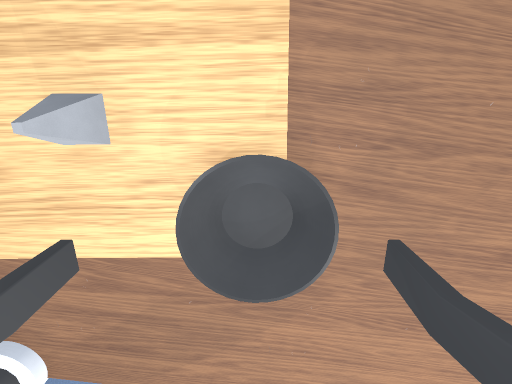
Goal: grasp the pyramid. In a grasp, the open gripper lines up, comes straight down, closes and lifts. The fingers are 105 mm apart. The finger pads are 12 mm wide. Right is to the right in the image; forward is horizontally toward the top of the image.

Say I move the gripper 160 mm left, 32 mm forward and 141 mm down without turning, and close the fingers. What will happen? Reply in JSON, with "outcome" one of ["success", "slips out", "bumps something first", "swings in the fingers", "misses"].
{"outcome": "success"}
